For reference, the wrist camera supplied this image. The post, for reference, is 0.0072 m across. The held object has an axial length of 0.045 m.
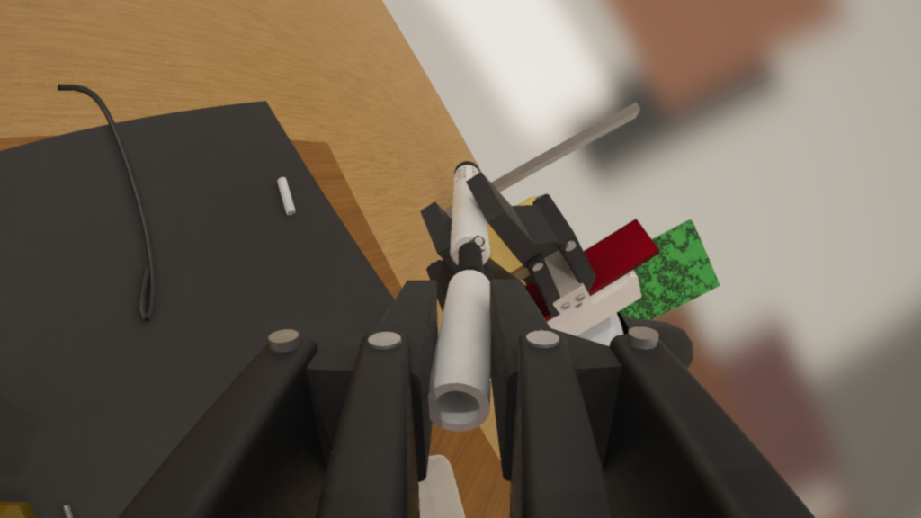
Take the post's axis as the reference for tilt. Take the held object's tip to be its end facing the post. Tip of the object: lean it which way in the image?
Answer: Left

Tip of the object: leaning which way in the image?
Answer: Right

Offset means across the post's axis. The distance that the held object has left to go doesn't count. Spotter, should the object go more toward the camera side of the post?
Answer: No

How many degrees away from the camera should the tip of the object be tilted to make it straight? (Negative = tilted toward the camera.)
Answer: -5°
